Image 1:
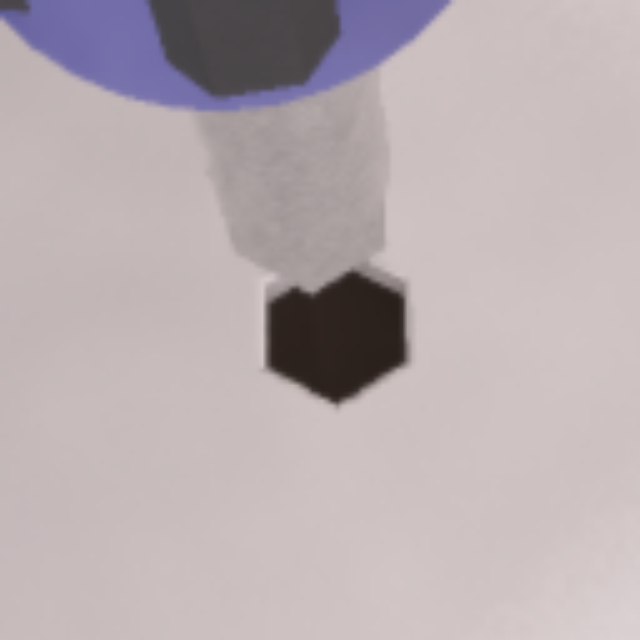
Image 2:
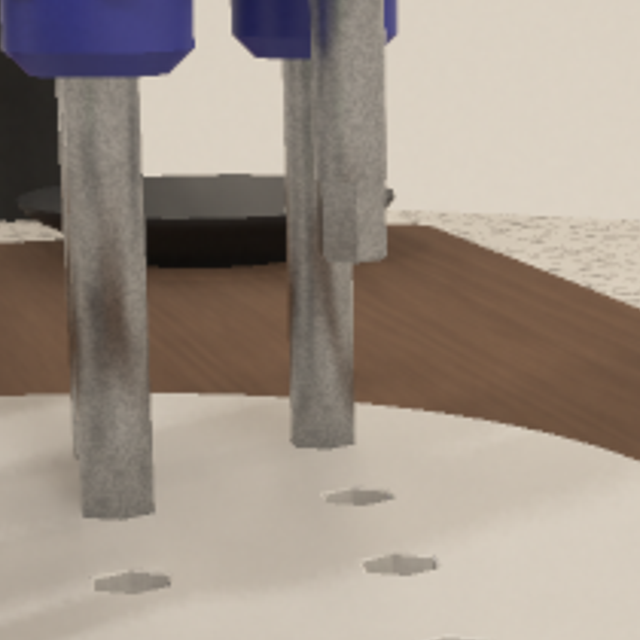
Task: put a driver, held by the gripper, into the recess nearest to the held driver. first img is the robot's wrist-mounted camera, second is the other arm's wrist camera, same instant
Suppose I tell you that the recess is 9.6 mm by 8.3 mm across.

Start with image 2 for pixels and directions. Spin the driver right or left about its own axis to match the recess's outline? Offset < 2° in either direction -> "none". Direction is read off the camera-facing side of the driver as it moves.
none
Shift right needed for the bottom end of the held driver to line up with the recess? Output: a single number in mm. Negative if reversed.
0.1
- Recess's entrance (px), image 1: (334, 322)
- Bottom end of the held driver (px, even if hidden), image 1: (310, 209)
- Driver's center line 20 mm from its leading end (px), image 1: (290, 118)
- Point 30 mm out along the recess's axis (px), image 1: (313, 210)
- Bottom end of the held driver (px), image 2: (352, 258)
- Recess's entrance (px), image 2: (357, 495)
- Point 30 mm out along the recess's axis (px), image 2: (353, 264)
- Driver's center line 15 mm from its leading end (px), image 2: (349, 138)
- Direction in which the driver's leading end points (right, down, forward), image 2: [0.01, 0.98, 0.21]
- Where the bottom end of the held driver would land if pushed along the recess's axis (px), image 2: (356, 495)
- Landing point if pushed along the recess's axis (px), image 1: (332, 324)
